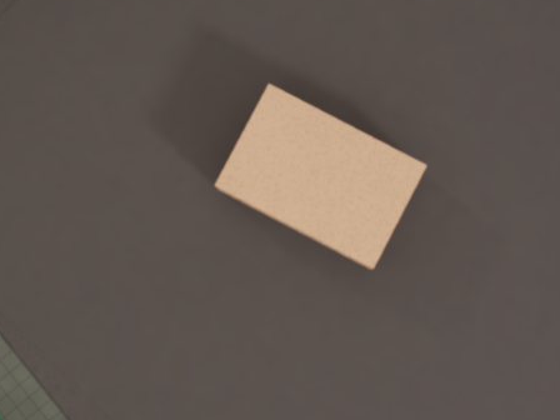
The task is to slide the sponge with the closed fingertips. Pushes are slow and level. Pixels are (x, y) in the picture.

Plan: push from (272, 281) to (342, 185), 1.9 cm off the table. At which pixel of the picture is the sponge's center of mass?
(320, 178)

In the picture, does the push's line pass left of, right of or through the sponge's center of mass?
Right of it

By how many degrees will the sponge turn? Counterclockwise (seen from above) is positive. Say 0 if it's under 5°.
29
